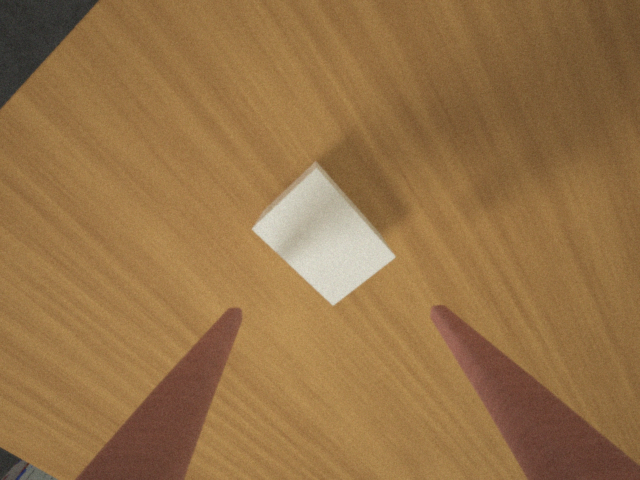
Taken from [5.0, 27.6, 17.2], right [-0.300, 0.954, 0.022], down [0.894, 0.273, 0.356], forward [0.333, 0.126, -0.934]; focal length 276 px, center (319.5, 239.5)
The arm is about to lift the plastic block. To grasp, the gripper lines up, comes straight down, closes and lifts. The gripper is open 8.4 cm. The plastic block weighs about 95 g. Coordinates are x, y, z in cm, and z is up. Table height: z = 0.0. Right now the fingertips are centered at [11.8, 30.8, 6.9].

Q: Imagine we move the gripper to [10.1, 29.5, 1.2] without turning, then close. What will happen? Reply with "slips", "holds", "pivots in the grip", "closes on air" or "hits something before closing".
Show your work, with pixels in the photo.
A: Open fingertips: [249, 229] and [387, 229]
Their height above the table: 1.2 cm
Way in: clear.
The fingers overlap it by 2.5 cm from their tips.
Width at the pads: 6.4 cm
Once gripped, the pads press on it about 25° from head-on.
Weight: about 95 g
Center of mass: [324, 231], 0.3 cm horizontally from the middle of where it's gripped
The pads can hold that.
Answer: holds
